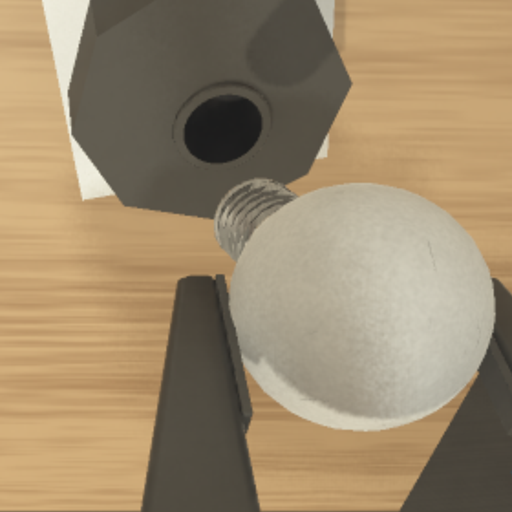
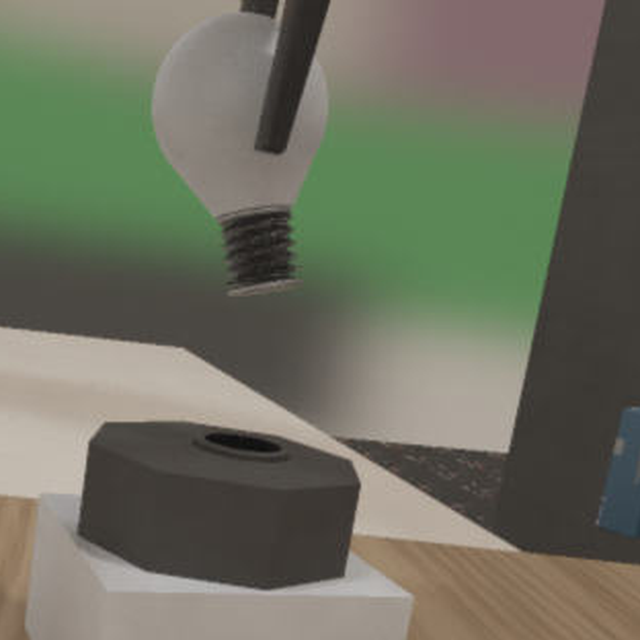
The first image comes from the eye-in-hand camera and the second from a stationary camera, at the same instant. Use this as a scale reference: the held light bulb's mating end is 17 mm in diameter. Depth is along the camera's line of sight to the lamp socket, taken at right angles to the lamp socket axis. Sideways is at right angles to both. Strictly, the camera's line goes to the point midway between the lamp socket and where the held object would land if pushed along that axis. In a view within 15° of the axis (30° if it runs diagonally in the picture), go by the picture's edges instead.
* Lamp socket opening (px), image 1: [222, 130]
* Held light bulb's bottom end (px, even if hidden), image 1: [252, 217]
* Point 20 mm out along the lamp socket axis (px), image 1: [241, 179]
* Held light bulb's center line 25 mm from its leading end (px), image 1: [312, 269]
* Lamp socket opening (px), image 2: [242, 442]
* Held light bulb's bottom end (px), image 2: [264, 291]
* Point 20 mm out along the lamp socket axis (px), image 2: [256, 354]
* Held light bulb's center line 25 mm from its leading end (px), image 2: [248, 174]
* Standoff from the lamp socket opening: 34.0 mm
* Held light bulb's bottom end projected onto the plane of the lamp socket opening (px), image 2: [241, 443]
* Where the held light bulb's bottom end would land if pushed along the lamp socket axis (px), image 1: [220, 128]

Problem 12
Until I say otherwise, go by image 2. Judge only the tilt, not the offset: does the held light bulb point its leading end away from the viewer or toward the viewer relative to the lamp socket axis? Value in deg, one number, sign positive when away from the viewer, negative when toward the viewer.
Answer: -5

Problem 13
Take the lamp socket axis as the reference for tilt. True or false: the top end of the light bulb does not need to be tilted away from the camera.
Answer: True

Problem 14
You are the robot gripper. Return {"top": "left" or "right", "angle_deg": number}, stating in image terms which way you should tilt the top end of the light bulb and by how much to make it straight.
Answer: {"top": "right", "angle_deg": 17}

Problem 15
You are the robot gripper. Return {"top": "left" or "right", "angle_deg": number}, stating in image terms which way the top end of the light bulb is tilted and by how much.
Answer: {"top": "left", "angle_deg": 17}

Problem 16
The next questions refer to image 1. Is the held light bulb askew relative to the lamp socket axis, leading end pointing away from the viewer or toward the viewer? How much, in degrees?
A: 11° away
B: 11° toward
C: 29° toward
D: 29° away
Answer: A

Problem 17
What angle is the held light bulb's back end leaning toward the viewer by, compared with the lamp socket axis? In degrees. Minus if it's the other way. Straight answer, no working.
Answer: 11
